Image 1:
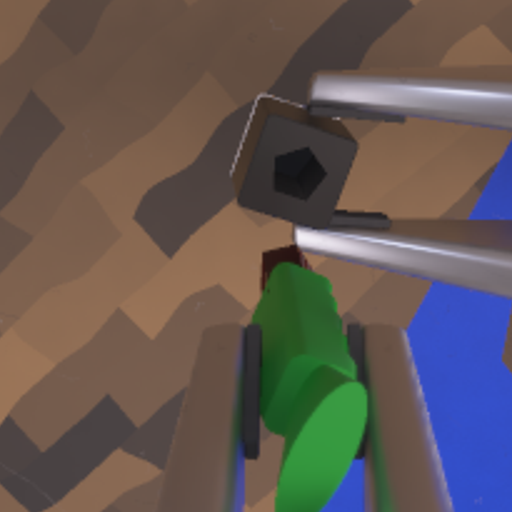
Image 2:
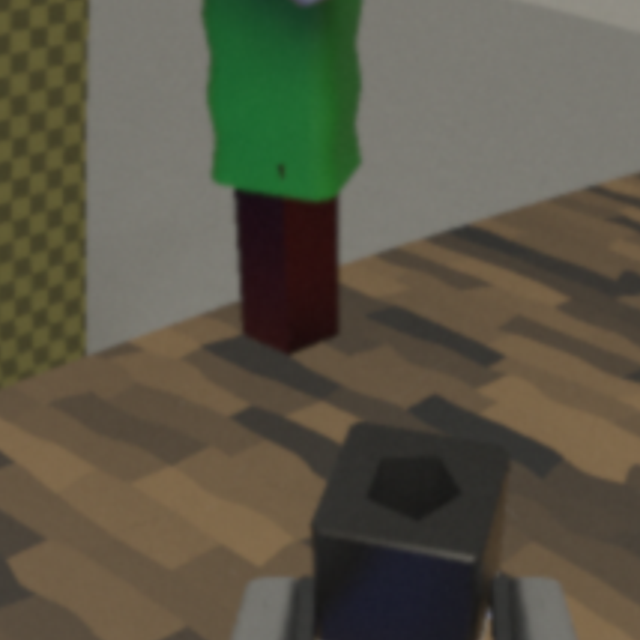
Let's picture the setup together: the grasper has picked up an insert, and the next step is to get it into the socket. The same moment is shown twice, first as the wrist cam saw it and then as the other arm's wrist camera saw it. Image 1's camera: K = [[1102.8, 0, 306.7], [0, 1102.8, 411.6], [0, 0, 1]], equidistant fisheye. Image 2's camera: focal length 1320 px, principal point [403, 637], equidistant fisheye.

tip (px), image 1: [284, 269]
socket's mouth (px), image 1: [298, 173]
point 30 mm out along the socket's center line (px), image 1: [318, 218]
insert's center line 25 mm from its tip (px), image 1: [294, 318]
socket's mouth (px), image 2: [413, 485]
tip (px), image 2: [291, 327]
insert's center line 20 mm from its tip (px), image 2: [286, 155]
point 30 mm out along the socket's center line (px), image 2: [417, 262]
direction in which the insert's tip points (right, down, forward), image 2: [-0.02, 0.66, 0.75]
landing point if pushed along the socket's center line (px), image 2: [300, 465]
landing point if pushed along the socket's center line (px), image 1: [274, 236]
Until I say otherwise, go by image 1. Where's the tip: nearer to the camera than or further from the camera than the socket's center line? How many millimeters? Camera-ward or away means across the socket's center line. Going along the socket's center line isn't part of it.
10.0 mm further
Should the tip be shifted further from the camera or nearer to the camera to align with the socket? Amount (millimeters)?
10.0 mm nearer
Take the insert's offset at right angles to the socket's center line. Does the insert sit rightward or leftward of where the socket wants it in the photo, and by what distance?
Leftward, 8.4 mm
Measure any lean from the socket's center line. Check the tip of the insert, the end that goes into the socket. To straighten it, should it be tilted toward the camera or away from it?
Toward the camera
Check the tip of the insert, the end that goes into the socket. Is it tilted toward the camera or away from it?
Away from it
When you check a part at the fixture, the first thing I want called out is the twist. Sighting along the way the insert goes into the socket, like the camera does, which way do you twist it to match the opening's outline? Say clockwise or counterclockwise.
counterclockwise
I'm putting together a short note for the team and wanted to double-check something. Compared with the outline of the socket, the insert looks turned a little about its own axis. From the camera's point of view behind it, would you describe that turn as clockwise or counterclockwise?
Clockwise
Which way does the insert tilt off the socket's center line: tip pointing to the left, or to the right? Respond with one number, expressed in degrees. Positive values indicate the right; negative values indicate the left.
2
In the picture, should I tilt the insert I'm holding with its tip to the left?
Yes
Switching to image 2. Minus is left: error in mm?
-12.5 mm
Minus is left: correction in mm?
12.5 mm
